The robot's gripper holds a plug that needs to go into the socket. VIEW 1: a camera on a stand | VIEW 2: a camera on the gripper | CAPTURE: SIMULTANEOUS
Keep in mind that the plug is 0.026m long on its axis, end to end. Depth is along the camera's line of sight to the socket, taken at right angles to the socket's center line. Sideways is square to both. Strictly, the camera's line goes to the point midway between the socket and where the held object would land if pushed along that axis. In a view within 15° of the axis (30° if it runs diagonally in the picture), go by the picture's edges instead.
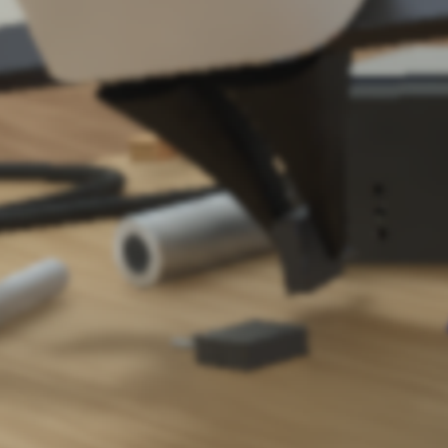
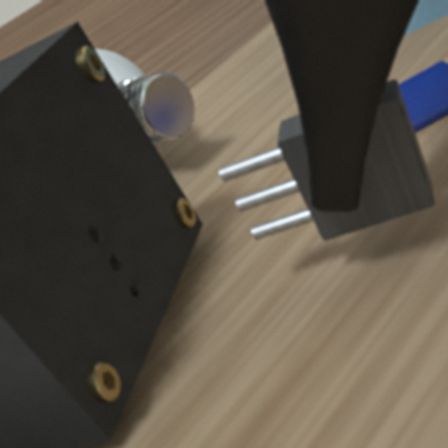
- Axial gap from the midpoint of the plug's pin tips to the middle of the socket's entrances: 20.4 mm
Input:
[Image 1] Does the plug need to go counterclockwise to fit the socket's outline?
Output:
No
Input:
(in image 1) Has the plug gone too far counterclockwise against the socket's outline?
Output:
Yes
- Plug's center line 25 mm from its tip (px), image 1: [293, 257]
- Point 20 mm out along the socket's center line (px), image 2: [232, 219]
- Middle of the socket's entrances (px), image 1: [379, 212]
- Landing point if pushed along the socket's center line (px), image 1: [392, 211]
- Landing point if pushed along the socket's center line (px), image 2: [121, 249]
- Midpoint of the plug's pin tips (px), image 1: [346, 228]
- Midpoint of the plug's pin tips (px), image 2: [238, 205]
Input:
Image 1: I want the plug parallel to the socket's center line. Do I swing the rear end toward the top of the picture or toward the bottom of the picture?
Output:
Up
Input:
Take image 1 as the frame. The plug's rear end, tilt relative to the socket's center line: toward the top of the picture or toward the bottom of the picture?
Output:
Down
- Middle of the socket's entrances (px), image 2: [115, 262]
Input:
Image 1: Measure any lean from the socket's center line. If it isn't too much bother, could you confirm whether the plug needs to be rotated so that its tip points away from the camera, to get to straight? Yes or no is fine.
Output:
No
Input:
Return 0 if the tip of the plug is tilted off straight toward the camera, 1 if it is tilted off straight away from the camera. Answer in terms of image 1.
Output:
1
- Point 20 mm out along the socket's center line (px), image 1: [335, 229]
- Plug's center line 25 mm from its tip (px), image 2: [407, 147]
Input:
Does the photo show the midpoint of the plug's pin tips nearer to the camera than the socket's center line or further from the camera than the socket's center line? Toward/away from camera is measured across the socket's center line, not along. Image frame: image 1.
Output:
Nearer
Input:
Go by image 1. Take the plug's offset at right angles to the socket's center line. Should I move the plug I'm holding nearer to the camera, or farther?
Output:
I should move it farther.
